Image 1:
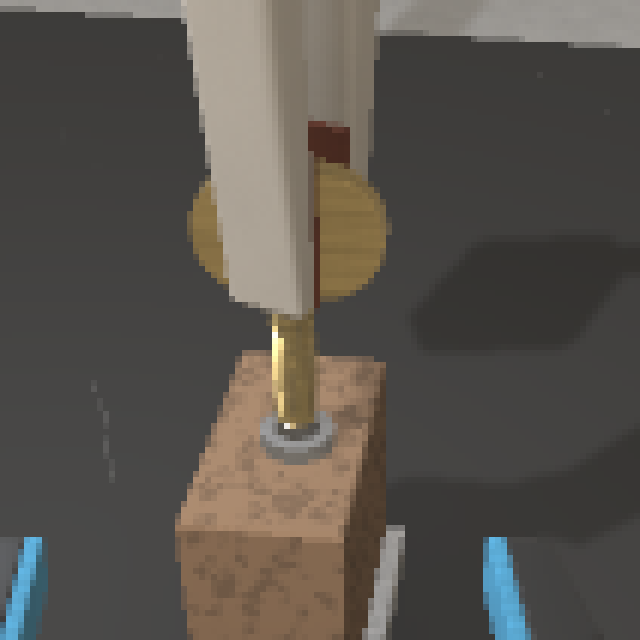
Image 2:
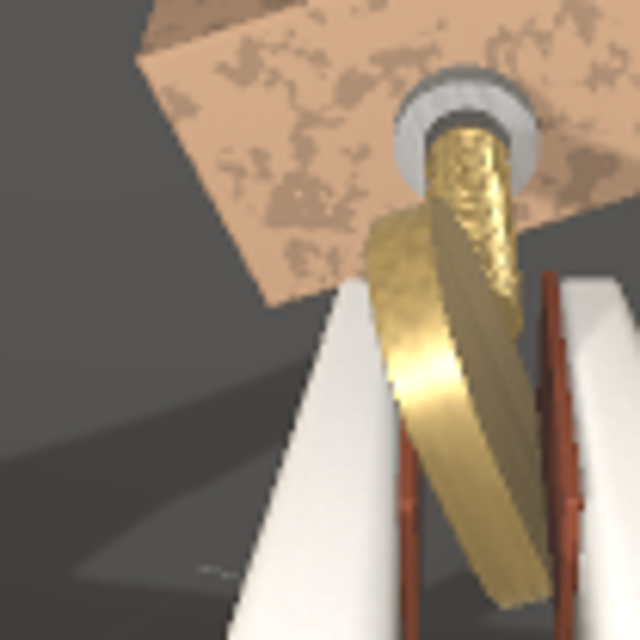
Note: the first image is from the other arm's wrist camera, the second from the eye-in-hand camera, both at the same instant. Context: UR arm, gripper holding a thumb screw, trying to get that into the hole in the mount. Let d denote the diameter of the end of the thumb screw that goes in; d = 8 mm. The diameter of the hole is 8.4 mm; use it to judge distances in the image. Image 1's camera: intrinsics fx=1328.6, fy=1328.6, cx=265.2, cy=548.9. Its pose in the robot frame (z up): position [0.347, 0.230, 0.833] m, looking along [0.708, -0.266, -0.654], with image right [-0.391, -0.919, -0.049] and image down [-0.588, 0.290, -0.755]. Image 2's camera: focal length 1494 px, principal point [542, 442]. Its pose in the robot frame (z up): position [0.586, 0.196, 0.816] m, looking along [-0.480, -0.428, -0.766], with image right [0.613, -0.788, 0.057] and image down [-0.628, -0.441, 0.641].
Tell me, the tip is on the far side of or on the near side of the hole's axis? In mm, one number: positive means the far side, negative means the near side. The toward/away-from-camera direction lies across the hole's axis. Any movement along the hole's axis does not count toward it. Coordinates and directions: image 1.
0.0
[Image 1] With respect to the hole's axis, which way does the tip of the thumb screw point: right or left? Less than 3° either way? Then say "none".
none
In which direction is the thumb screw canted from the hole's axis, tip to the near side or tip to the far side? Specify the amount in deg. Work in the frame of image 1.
0°
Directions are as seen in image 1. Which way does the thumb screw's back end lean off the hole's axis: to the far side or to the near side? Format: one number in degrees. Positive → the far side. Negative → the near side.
0
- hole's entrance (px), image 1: [296, 427]
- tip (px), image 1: [296, 415]
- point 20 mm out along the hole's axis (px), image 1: [292, 333]
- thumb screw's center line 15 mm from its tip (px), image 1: [293, 344]
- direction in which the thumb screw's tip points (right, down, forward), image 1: [0.05, 0.75, 0.65]
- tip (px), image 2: [467, 162]
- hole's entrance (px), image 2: [467, 148]
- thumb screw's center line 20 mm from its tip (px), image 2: [472, 282]
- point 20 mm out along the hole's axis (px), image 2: [471, 264]
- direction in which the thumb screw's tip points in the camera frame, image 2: [-0.06, -0.64, 0.77]
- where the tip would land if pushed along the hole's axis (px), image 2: [467, 148]
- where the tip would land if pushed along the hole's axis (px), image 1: [296, 427]
